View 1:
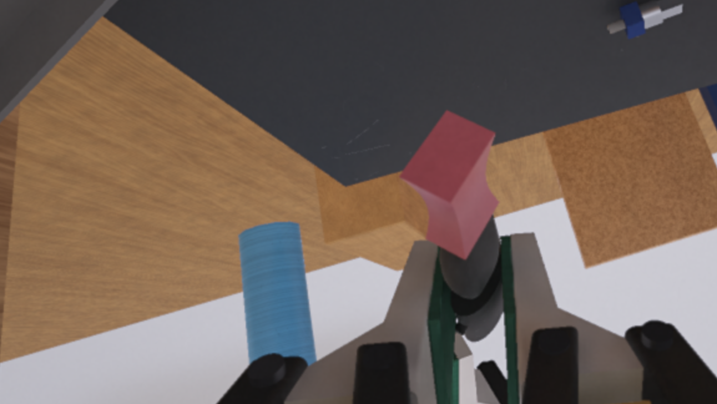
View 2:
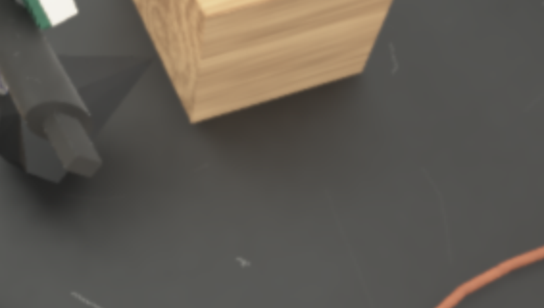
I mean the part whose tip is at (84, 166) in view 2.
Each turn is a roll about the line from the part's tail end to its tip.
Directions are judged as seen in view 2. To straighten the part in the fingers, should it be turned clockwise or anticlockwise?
clockwise
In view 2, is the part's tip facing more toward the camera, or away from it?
toward
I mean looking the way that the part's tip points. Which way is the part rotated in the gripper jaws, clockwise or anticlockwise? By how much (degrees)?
clockwise, 31.8°
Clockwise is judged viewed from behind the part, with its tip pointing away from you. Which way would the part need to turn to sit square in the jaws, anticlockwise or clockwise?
anticlockwise
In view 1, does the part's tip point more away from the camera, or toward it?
away
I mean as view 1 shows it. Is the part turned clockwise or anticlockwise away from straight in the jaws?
clockwise
